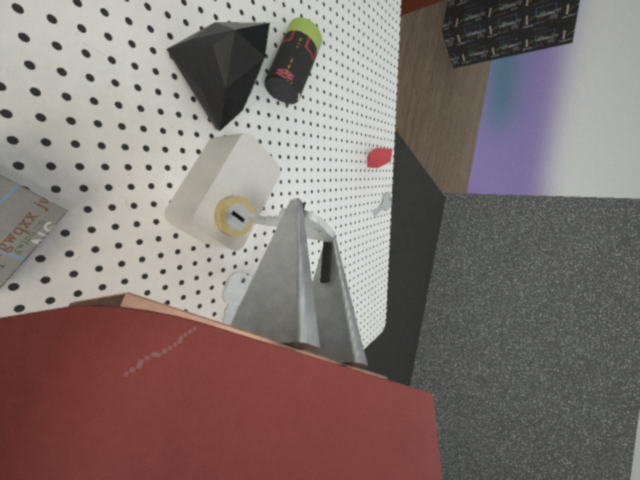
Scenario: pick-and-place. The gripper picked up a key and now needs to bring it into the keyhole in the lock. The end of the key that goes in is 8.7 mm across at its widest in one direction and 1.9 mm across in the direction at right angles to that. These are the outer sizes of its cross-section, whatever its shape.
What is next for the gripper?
It's lined up and straight, so slide it straight in.

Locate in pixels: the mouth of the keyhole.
(238, 216)

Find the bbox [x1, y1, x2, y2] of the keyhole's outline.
[230, 210, 245, 223]

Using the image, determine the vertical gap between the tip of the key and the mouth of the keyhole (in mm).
9.6 mm

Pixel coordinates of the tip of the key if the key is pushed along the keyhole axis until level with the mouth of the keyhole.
(238, 216)

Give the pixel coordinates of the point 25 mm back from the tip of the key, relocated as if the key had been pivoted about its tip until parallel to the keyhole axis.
(284, 222)

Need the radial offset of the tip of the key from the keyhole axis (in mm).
0.2 mm
